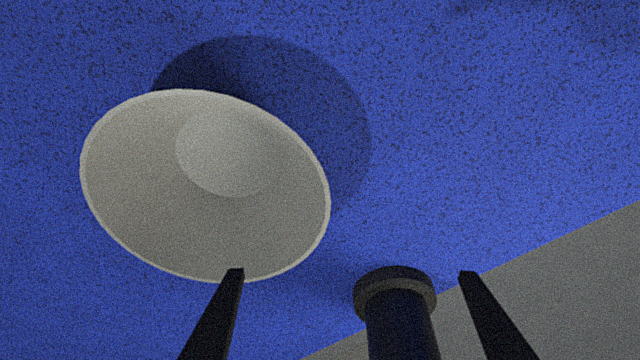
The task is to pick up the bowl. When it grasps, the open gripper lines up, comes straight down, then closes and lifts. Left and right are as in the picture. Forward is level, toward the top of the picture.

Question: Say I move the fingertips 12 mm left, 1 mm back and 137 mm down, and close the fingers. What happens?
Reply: A finger hits the bowl on the way in.

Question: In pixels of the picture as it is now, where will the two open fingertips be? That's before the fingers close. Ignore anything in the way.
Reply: (264, 97) and (372, 98)

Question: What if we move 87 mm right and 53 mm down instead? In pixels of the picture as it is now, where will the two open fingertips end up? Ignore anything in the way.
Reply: (468, 176) and (625, 177)

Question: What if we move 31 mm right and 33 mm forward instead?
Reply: (347, 189) and (605, 191)

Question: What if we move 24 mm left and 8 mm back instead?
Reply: (174, 287) and (379, 289)

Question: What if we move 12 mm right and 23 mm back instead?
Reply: (288, 316) and (479, 318)

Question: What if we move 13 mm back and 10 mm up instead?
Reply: (244, 325) and (458, 327)

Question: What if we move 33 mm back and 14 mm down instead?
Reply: (260, 299) and (429, 301)

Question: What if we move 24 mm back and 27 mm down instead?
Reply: (263, 257) and (425, 259)
